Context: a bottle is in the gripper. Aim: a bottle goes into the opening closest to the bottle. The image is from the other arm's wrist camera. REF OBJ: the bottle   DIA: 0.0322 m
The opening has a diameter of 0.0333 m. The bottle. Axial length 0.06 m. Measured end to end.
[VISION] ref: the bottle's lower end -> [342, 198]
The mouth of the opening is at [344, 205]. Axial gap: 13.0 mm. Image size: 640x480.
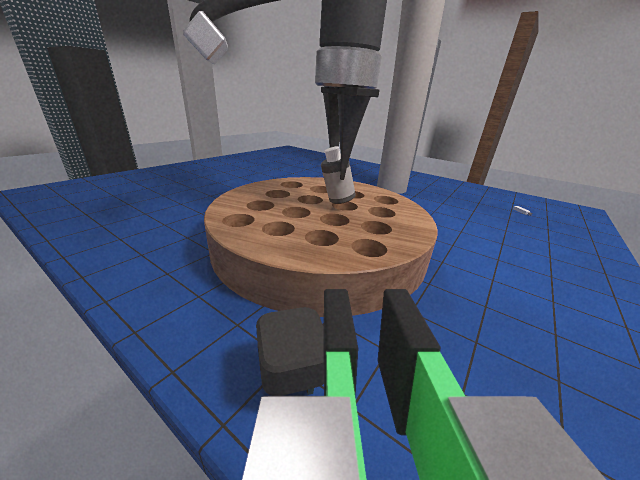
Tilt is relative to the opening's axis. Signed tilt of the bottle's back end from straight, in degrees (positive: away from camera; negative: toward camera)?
-4°
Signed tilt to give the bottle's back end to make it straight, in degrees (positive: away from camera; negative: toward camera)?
+4°
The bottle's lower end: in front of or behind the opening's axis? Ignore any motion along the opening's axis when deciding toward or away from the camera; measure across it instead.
in front
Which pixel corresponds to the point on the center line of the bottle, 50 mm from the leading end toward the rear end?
[333, 158]
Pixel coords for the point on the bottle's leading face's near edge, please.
[342, 203]
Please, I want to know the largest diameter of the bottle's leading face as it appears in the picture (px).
23 px
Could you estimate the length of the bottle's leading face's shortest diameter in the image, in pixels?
9 px
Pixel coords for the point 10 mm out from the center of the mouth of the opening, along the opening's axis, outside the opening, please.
[345, 198]
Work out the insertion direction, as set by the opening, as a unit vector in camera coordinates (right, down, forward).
[-0.06, 0.87, 0.48]
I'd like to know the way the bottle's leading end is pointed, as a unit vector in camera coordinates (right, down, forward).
[0.24, 0.84, 0.49]
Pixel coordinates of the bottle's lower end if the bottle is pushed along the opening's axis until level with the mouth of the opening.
[341, 208]
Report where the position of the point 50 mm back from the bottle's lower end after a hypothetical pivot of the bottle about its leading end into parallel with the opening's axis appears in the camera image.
[347, 156]
